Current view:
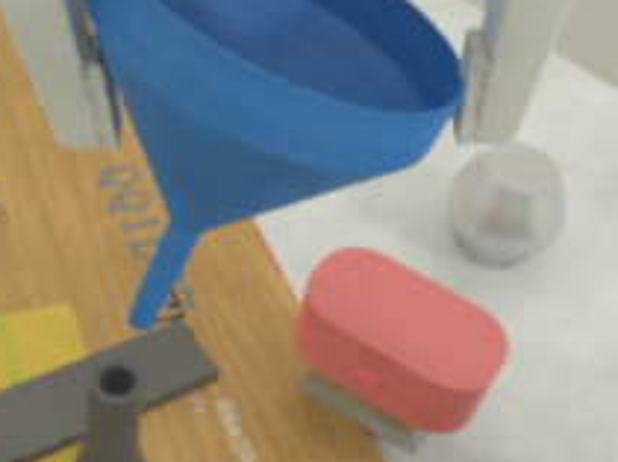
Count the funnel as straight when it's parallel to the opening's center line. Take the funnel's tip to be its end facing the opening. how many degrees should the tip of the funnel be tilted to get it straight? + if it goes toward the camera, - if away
-7.9°

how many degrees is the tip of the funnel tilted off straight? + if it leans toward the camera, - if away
+7.9°

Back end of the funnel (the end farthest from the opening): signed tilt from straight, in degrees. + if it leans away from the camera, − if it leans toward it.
7.9°

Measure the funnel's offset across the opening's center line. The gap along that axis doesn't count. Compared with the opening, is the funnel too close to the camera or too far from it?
Too close

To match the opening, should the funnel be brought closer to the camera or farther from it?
Farther

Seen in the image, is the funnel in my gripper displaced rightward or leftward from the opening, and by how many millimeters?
Rightward, 3 mm

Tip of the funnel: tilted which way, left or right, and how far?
14.7° to the left

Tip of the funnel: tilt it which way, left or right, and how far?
14.7° to the right

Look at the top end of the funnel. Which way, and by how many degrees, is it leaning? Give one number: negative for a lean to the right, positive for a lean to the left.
-14.7°
